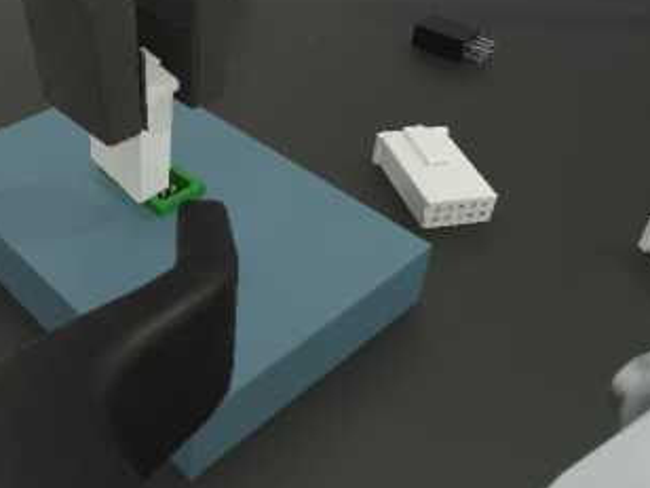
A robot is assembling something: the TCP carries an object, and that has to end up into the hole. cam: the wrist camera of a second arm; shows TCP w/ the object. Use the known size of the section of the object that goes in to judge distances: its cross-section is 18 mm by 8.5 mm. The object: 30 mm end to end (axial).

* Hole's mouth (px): (151, 173)
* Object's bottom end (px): (129, 171)
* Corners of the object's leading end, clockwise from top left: (89, 156), (120, 140), (170, 186), (138, 205)
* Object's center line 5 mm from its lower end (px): (129, 155)
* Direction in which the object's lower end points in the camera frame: [-0.02, 0.69, 0.73]
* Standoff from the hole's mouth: 5 mm
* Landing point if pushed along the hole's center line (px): (129, 190)
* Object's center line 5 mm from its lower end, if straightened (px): (128, 152)
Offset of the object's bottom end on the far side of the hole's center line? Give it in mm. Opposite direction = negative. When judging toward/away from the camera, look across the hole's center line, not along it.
-6
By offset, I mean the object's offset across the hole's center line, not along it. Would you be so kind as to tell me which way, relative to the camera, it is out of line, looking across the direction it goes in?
Toward the camera
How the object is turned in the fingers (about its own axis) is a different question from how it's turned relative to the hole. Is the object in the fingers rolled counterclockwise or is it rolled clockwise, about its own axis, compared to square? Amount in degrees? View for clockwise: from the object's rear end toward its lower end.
0°
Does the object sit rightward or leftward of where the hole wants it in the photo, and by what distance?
Leftward, 5 mm
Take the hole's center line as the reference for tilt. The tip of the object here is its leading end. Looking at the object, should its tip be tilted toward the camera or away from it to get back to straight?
toward
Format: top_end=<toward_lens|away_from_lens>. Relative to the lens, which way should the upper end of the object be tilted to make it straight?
top_end=away_from_lens
